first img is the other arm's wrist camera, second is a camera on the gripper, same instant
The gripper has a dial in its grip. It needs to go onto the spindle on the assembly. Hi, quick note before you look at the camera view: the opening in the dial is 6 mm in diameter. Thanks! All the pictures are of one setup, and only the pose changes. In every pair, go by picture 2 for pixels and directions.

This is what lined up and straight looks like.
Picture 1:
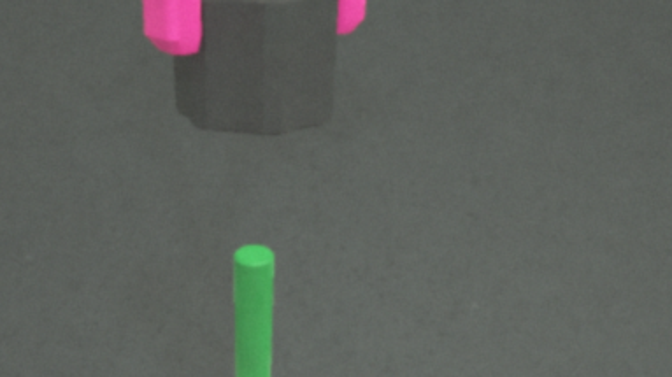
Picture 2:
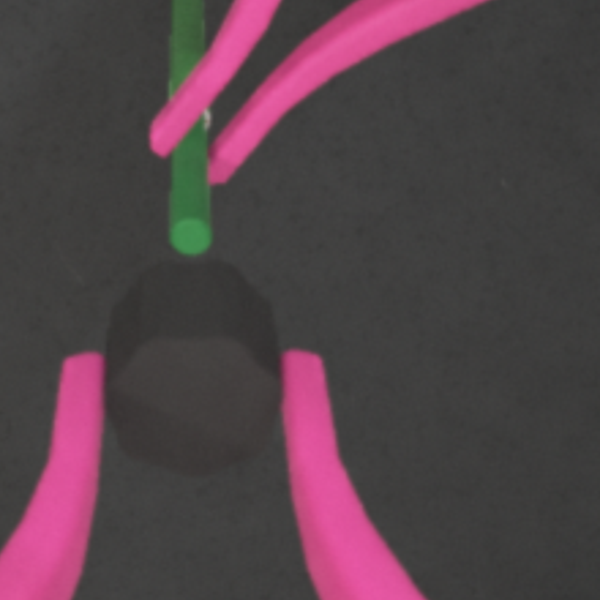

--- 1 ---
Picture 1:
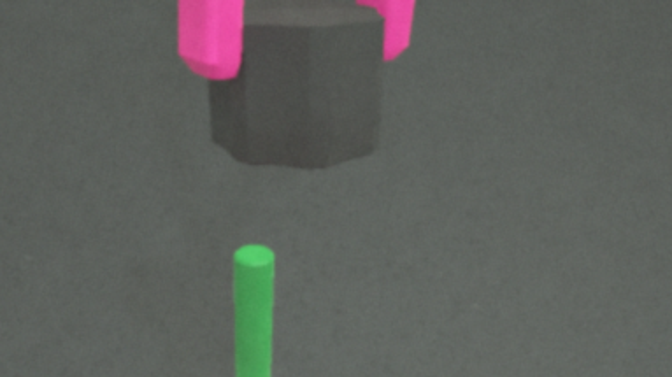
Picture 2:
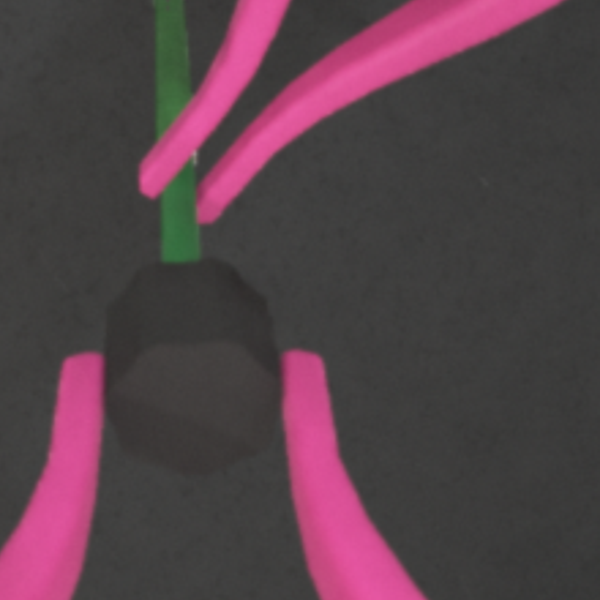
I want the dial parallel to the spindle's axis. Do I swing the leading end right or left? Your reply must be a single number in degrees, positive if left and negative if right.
-2
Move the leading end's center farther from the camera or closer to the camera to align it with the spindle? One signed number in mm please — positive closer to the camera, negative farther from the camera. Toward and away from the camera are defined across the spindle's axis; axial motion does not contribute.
-8.4
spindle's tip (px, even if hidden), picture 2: (182, 289)
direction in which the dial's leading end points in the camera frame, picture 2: [-0.05, -0.70, 0.71]

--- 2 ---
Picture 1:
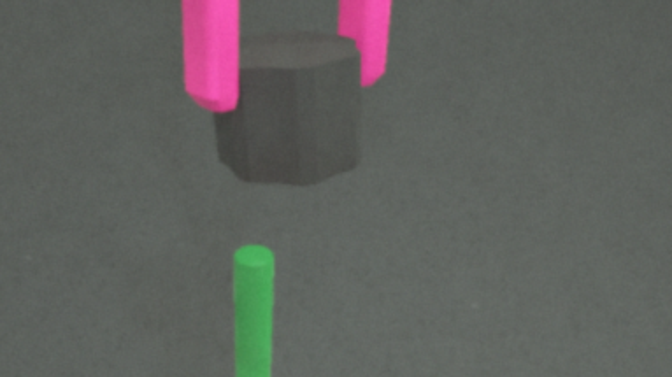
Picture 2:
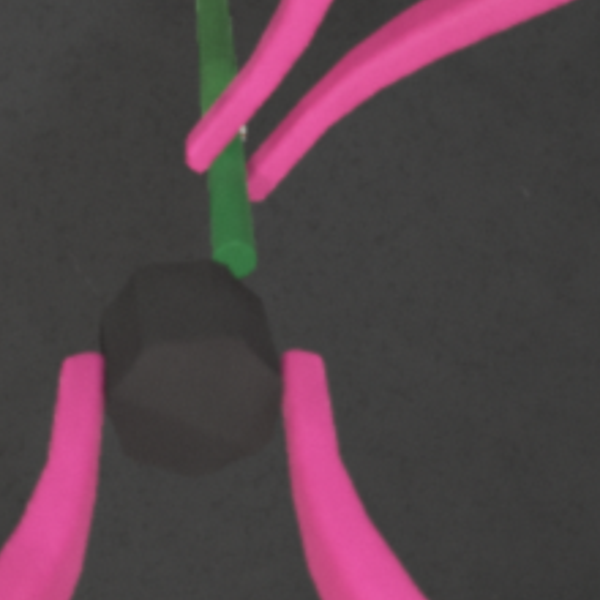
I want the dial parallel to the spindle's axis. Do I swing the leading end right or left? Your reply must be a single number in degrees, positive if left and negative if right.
-5
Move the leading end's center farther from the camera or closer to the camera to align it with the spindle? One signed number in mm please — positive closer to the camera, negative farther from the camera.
0.6
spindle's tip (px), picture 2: (234, 262)
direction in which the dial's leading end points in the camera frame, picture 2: [-0.09, -0.68, 0.73]

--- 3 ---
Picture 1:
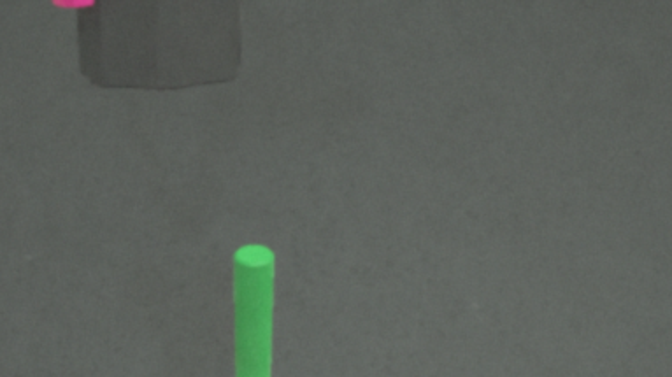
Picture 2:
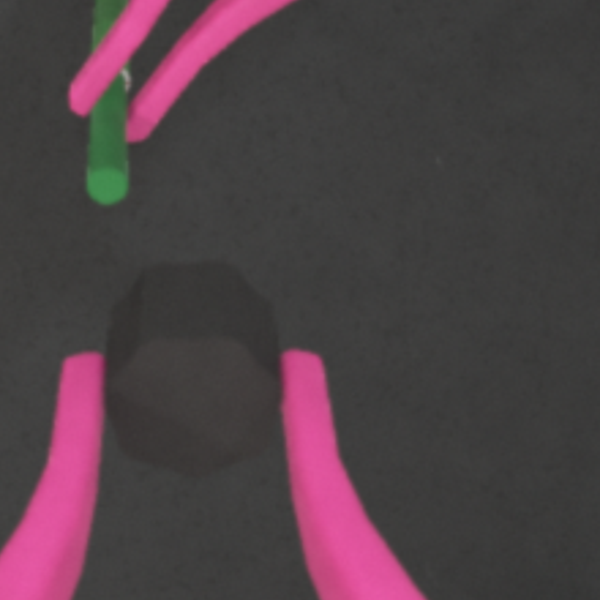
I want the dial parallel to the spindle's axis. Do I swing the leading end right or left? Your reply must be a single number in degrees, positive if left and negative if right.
3
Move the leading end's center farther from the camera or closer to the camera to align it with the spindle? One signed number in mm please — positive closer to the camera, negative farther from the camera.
5.7
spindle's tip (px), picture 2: (107, 187)
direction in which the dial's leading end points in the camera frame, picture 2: [0.01, -0.66, 0.75]
